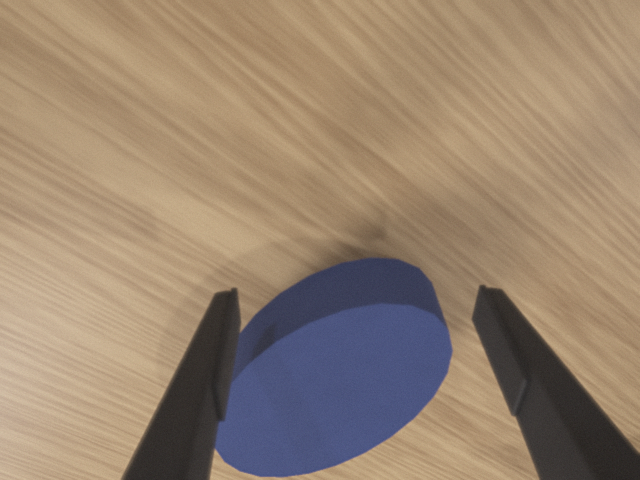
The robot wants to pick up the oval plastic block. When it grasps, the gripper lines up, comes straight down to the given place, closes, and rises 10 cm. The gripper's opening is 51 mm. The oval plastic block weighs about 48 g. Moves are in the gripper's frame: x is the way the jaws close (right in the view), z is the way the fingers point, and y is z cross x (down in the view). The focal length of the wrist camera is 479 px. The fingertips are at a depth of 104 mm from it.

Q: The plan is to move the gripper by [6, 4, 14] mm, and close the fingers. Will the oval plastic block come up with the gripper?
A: No.
